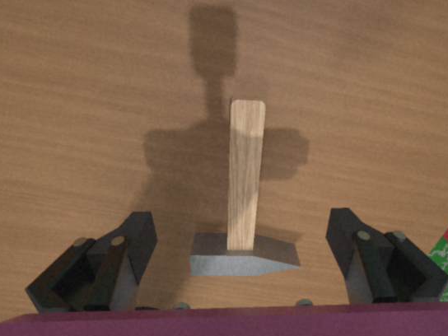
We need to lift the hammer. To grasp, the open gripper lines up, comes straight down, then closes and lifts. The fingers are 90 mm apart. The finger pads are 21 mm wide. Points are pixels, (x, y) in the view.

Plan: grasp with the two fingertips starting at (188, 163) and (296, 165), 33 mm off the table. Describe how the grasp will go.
The fingers miss it, and close on air.
